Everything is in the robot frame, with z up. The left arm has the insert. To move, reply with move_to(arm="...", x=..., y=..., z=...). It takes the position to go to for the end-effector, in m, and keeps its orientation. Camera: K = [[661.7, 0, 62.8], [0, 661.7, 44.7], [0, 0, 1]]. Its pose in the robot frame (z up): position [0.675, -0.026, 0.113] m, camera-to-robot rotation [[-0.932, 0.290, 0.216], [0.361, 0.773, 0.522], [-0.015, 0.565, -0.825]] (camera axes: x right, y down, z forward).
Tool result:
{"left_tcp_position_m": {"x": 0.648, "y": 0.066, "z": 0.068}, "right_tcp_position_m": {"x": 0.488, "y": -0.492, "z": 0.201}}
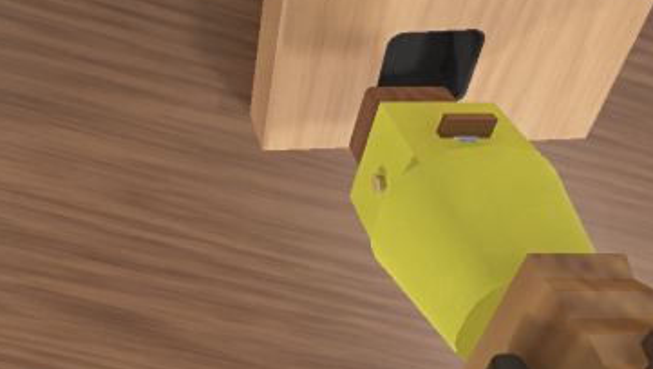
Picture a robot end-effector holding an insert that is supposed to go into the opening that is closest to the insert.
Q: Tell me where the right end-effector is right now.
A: {"x": 0.488, "y": -0.492, "z": 0.201}
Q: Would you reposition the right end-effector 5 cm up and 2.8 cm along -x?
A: move_to(arm="right", x=0.460, y=-0.492, z=0.251)
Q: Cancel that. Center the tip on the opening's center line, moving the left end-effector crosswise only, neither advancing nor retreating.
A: move_to(arm="left", x=0.639, y=0.065, z=0.068)
